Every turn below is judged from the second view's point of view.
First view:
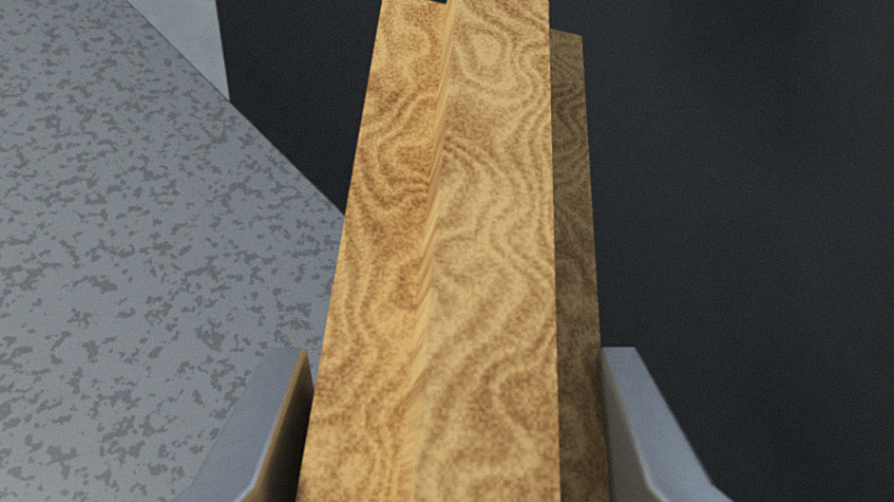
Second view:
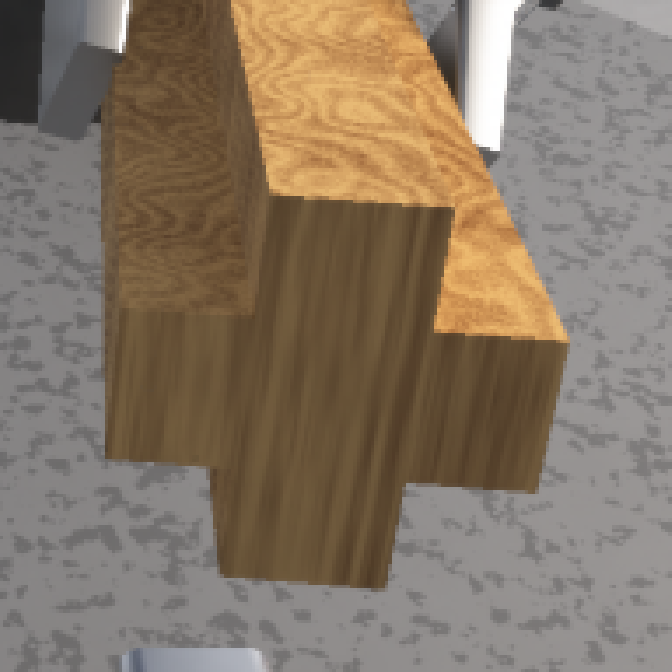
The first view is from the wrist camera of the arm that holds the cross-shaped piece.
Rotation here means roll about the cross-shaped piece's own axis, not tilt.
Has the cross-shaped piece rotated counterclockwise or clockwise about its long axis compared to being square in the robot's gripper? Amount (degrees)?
12° counterclockwise
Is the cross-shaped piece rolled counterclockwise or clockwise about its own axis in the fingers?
counterclockwise
